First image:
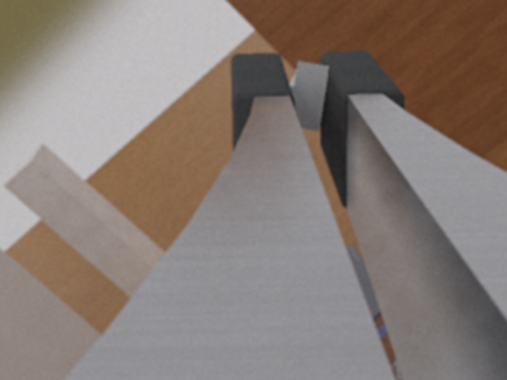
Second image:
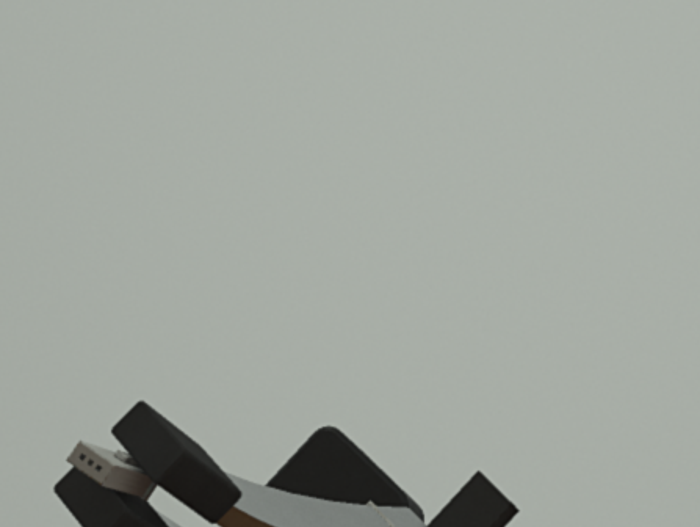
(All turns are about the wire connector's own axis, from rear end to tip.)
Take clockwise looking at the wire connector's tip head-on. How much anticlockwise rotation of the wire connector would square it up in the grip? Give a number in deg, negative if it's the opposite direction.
-11
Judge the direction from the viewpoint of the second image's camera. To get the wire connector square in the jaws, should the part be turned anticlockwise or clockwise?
clockwise
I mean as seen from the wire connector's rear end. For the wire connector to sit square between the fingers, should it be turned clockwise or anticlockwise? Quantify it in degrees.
11° anticlockwise
